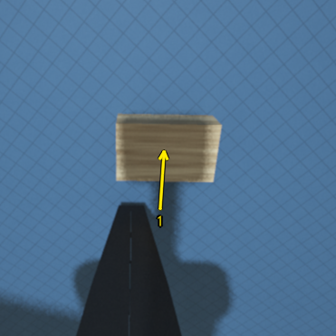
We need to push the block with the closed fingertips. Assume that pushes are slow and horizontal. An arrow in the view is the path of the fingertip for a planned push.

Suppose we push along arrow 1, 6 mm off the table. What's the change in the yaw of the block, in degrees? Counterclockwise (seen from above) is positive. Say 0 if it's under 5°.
0
